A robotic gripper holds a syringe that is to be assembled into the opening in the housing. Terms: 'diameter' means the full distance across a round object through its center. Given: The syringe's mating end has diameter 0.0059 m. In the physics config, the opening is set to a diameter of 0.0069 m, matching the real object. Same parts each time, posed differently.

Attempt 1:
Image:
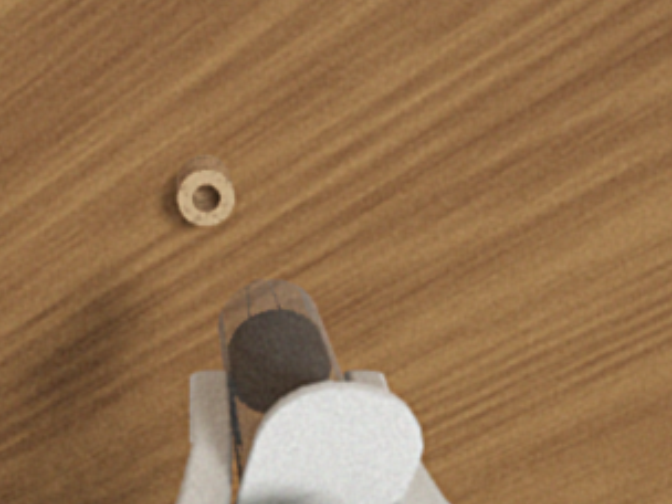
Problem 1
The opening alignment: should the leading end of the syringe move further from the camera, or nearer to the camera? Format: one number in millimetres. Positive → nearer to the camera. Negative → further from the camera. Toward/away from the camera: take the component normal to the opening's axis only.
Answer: -1.6
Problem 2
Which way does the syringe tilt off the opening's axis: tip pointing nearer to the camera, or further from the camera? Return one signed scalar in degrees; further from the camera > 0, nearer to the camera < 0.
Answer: 0
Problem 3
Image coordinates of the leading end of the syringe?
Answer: [259, 291]

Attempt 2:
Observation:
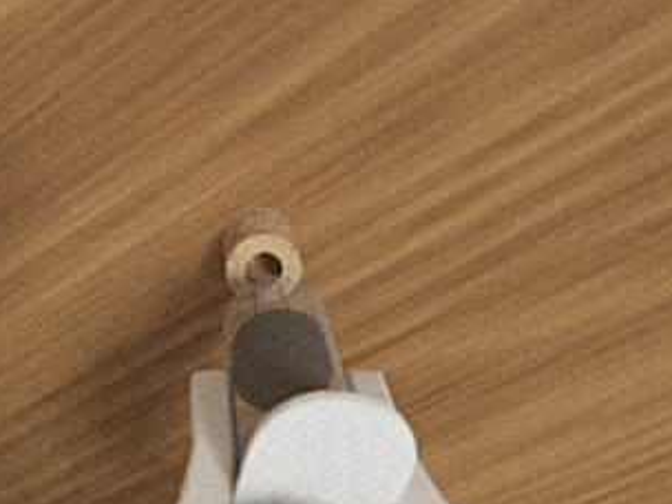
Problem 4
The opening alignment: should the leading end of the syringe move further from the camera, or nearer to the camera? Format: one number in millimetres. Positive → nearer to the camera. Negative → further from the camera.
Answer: 0.0
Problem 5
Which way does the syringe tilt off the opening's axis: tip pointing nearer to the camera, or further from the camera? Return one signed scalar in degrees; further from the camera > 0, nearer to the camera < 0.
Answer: 0
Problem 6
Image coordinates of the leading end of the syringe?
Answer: [266, 286]

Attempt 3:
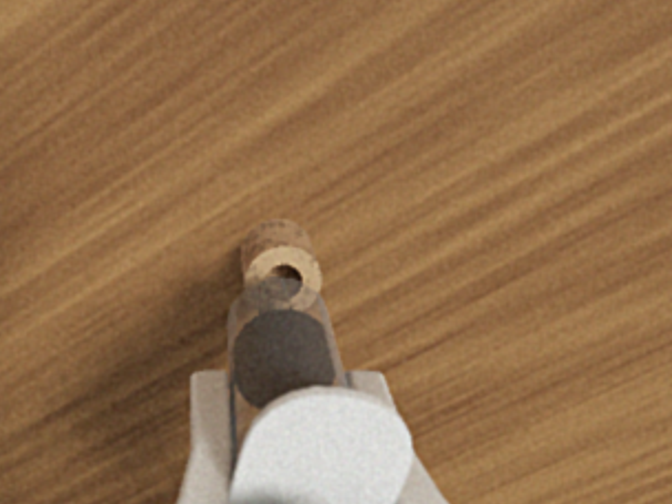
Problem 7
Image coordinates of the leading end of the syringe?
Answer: [272, 288]

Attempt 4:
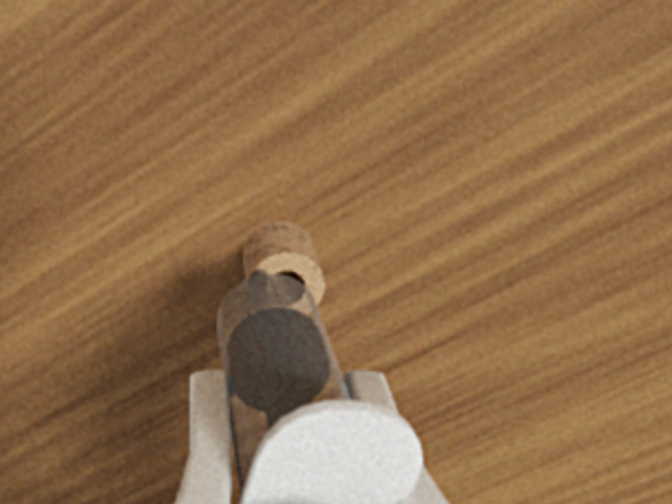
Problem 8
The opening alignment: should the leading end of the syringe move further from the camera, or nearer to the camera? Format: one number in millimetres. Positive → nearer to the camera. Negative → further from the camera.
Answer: -2.7
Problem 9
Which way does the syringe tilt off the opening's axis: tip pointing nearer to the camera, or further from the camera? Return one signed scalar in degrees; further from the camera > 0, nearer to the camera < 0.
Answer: -1
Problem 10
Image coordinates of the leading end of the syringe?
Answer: [257, 281]

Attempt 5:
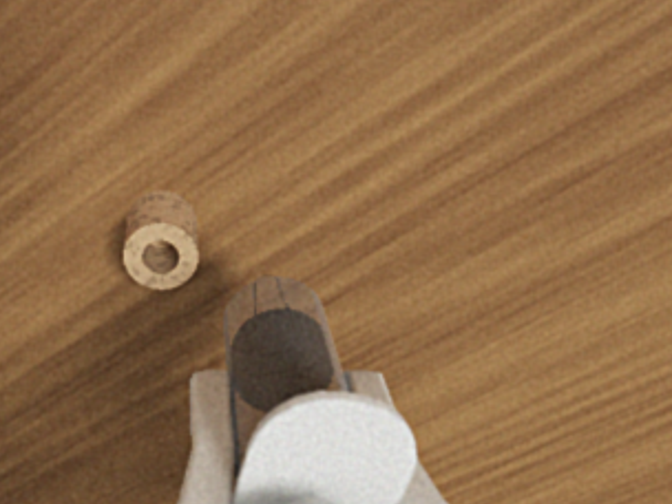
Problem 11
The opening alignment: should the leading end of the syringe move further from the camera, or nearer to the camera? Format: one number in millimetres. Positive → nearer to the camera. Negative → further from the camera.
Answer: 1.8
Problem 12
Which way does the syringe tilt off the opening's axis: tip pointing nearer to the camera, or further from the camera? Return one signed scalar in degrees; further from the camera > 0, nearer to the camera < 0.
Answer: 5
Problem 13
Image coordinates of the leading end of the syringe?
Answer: [266, 286]
